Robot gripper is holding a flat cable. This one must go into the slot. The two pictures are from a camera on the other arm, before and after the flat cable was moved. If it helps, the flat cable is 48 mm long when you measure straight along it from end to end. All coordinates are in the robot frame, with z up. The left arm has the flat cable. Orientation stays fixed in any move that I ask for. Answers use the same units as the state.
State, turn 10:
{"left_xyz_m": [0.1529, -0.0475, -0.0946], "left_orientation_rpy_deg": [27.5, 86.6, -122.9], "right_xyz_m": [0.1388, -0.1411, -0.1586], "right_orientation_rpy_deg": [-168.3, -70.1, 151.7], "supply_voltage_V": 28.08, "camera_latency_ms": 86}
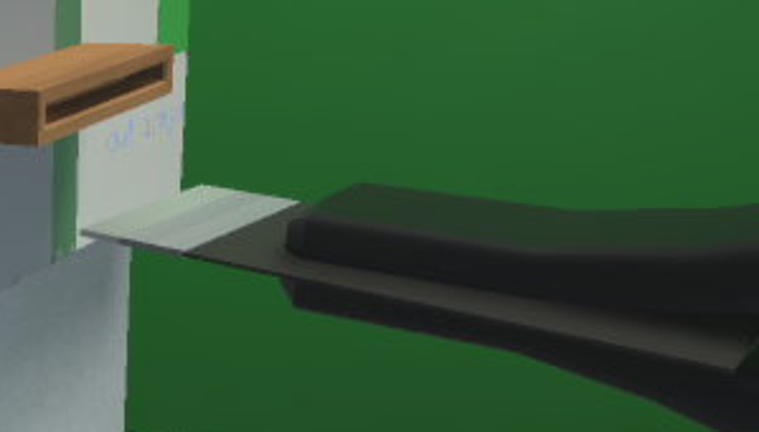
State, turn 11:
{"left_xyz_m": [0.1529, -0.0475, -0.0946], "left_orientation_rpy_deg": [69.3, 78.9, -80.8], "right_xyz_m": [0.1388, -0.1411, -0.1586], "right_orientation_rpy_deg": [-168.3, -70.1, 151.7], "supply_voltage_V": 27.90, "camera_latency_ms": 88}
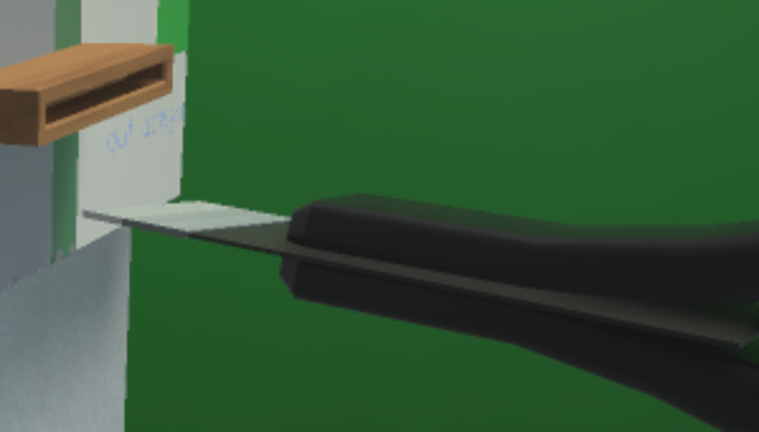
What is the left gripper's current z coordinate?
-0.0946

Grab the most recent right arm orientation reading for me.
[-168.3, -70.1, 151.7]
